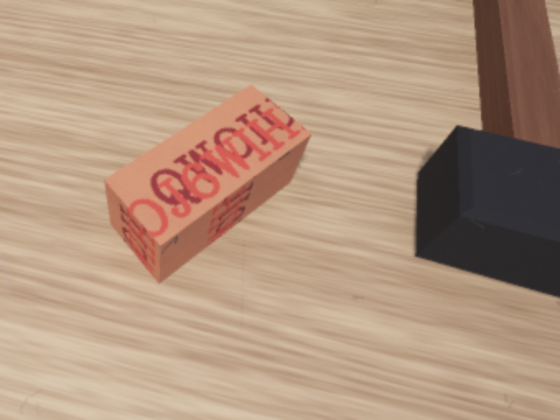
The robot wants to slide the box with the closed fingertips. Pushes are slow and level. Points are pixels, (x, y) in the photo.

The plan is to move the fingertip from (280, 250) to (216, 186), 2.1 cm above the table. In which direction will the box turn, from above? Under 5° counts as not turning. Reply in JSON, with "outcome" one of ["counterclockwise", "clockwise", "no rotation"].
{"outcome": "no rotation"}
